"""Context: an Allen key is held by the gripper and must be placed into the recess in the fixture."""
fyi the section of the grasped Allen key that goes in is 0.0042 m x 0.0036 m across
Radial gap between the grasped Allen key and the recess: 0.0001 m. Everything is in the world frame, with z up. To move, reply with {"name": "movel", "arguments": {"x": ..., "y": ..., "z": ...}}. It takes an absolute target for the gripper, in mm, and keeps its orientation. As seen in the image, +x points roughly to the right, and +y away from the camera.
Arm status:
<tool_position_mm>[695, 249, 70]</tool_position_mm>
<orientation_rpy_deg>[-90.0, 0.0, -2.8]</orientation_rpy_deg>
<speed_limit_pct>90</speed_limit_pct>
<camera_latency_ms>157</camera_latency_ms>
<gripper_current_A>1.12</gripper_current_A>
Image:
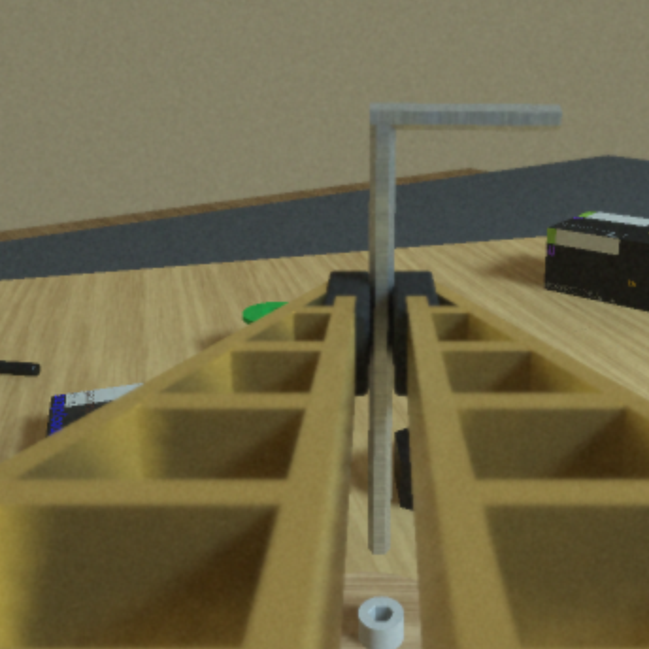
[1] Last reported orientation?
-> [-90.0, 0.0, -2.8]
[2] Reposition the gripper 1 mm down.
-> {"name": "movel", "arguments": {"x": 695, "y": 249, "z": 69}}
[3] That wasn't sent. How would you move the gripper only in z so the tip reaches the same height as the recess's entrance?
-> {"name": "movel", "arguments": {"x": 695, "y": 249, "z": 58}}
